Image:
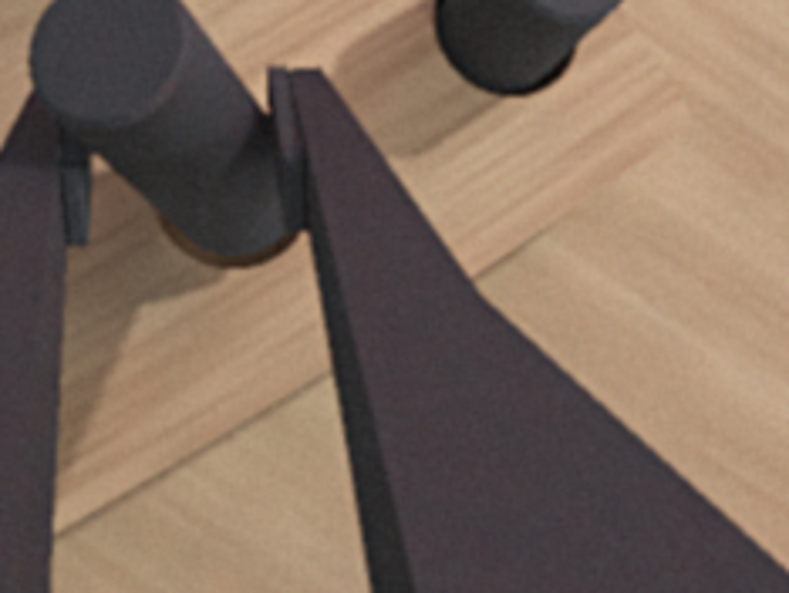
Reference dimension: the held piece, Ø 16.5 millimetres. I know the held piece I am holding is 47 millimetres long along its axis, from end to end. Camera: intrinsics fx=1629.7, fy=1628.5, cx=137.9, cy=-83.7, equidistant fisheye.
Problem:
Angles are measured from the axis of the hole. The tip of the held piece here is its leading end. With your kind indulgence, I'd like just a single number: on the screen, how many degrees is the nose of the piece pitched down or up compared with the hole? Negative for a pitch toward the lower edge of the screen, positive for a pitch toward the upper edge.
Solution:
-5°
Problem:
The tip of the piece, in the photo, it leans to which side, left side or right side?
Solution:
right
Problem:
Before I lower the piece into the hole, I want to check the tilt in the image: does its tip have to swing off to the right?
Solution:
No
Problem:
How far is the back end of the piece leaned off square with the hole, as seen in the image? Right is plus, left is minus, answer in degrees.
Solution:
-24°
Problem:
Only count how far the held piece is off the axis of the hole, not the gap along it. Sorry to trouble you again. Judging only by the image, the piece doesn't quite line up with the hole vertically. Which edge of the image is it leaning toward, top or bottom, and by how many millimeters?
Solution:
Bottom, 1.4 mm
